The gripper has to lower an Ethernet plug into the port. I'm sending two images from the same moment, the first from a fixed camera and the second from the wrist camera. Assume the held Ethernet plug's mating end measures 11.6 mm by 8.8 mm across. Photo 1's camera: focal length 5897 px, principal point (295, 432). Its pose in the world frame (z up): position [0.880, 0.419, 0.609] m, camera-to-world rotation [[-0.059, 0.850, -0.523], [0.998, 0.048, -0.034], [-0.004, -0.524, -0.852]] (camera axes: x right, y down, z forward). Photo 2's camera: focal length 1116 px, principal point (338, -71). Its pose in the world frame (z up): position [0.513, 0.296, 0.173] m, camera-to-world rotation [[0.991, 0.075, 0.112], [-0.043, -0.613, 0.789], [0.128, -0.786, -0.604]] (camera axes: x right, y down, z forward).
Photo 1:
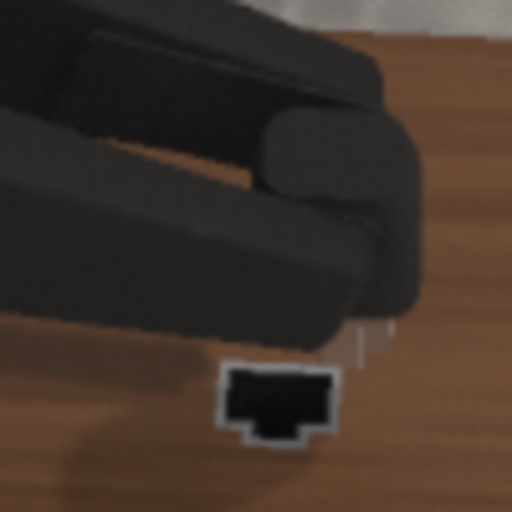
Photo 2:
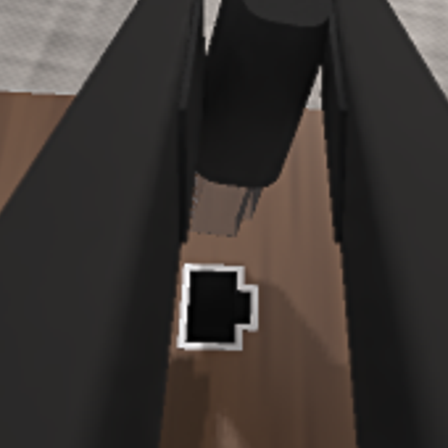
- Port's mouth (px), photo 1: (278, 397)
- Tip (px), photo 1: (342, 326)
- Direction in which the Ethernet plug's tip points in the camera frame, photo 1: [0.03, 0.40, 0.92]
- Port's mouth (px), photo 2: (212, 306)
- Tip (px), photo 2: (214, 202)
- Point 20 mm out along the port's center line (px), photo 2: (220, 221)
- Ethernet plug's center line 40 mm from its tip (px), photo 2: (278, 5)
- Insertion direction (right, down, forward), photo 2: [-0.13, 0.79, 0.60]
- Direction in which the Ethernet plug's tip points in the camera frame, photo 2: [-0.26, 0.76, 0.59]
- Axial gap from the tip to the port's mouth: 14.7 mm
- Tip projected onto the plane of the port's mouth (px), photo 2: (208, 263)
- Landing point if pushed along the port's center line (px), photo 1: (342, 394)

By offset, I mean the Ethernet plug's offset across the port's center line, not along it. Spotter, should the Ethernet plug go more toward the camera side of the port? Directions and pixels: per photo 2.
Yes

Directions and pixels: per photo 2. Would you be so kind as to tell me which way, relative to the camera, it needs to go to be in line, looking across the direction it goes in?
Toward the camera

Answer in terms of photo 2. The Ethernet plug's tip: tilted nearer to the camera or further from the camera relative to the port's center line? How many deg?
Further, 1°

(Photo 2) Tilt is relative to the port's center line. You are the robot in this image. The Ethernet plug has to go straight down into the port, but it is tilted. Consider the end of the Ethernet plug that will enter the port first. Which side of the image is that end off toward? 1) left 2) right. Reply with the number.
1

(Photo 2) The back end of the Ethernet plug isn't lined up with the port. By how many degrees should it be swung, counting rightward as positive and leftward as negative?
-8°

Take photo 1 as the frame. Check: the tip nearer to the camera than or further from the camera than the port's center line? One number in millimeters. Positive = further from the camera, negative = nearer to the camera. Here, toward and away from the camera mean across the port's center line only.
0.4
